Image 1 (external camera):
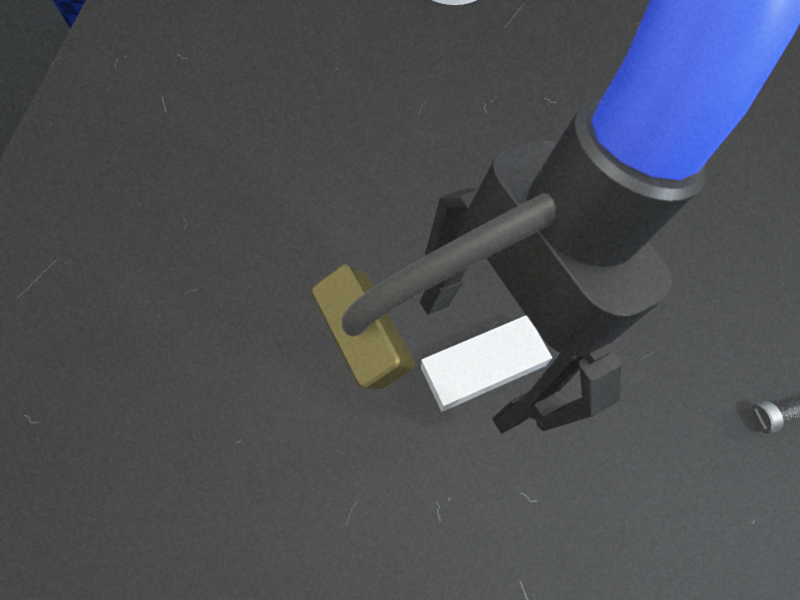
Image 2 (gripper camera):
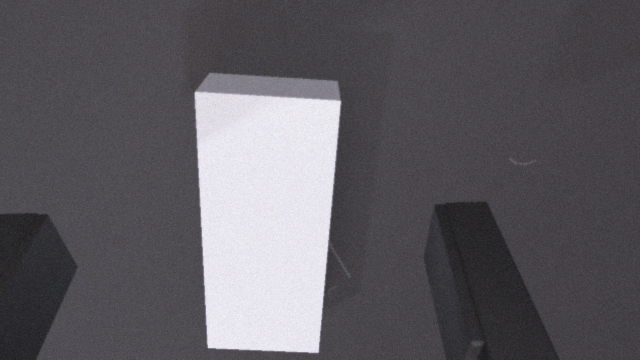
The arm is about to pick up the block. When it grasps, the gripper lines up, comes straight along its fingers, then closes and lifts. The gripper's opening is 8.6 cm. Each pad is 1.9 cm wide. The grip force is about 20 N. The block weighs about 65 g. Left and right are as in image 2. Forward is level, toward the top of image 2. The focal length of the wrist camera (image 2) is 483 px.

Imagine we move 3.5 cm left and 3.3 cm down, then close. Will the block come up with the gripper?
No
